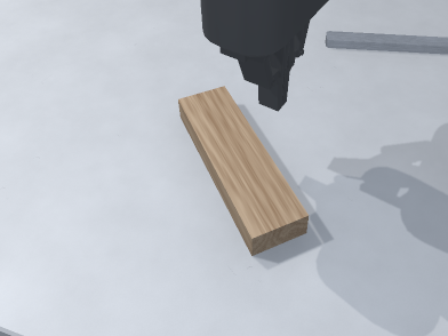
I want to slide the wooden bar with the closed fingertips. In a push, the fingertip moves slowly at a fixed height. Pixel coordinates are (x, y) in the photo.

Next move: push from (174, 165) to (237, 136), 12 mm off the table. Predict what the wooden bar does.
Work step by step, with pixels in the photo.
In the photo, it goes mostly right.
The center of mass is at (236, 160).
The push's line passes above the center of mass.
Pushing right, above the center of mass, turns it clockwise.
Answer: It slides, and turns clockwise by about 30° (seen from above).
